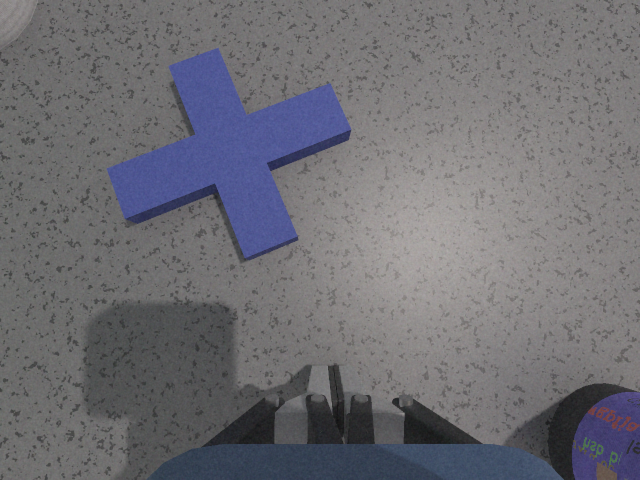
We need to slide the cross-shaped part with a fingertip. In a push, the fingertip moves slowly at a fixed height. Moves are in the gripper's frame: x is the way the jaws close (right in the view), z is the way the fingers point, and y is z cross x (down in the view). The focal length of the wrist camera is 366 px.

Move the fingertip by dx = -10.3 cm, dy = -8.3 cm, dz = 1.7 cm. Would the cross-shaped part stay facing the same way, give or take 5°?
No.

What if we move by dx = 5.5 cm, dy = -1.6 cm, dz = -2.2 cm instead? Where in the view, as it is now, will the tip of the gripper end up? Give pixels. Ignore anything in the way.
(488, 366)
